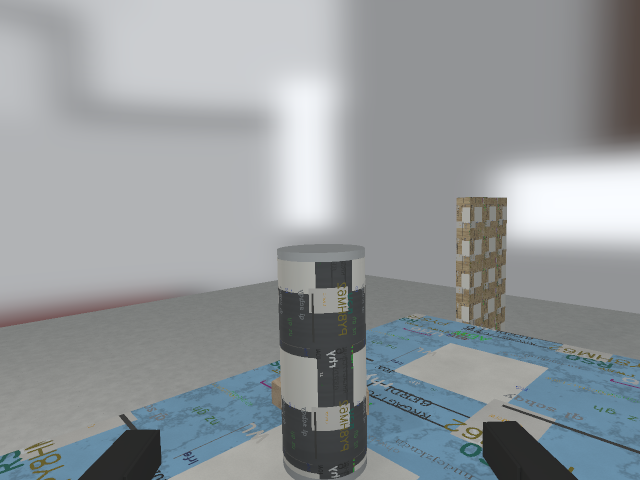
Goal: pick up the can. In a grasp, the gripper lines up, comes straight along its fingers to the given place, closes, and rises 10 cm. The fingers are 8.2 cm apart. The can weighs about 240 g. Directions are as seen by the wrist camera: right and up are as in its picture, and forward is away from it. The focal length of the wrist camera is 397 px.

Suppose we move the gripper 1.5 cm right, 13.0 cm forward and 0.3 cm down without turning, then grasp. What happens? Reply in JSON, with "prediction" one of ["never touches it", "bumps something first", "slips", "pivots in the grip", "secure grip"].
{"prediction": "slips"}
